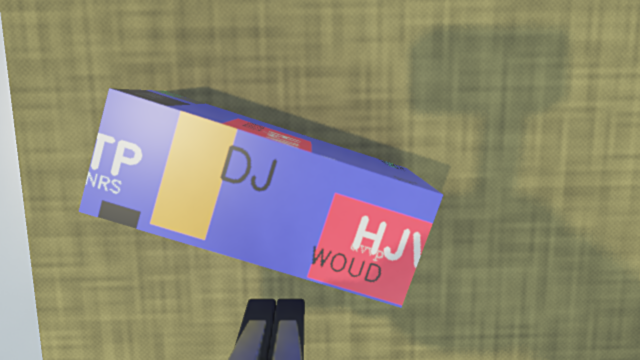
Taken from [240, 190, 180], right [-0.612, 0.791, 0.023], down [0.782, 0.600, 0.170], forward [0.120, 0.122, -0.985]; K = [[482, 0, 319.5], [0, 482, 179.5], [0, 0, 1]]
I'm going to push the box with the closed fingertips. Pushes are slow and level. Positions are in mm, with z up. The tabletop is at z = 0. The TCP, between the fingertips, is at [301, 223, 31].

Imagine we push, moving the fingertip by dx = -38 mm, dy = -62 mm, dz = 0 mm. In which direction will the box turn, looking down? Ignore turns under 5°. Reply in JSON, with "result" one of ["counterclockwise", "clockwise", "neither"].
{"result": "clockwise"}

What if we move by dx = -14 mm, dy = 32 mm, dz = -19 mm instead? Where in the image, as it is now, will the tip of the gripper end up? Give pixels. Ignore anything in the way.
[372, 308]

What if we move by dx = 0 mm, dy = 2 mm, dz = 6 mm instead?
[280, 321]

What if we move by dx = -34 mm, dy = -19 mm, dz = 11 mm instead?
[290, 201]
